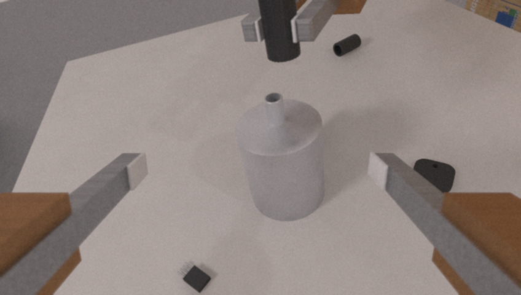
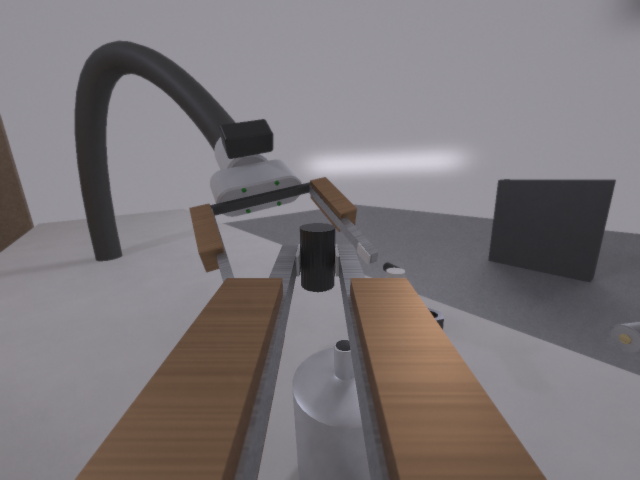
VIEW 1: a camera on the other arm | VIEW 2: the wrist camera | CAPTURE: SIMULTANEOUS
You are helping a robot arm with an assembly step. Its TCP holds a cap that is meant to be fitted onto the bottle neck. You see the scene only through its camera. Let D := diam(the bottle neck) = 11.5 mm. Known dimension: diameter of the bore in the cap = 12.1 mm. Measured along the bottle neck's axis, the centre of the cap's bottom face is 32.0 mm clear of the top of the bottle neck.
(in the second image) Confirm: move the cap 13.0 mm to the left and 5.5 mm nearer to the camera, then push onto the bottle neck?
Not yet. That move goes the wrong way. Tilt the cap's tail end 2° to the left and 3° further from the camera, pivoting on its leading end. Move the cap 13.0 mm to the right and 5.5 mm nearer to the camera. Then guide it straight on.
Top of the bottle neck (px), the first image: (273, 97)
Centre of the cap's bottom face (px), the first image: (284, 54)
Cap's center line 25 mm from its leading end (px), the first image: (277, 3)
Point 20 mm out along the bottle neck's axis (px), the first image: (268, 68)
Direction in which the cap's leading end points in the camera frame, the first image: [0.17, 0.76, 0.62]
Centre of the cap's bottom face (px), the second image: (317, 284)
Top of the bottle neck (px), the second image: (344, 345)
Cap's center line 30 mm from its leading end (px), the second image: (317, 227)
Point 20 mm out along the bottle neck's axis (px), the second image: (344, 310)
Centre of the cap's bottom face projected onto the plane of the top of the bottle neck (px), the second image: (320, 339)
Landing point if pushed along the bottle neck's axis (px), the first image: (290, 105)
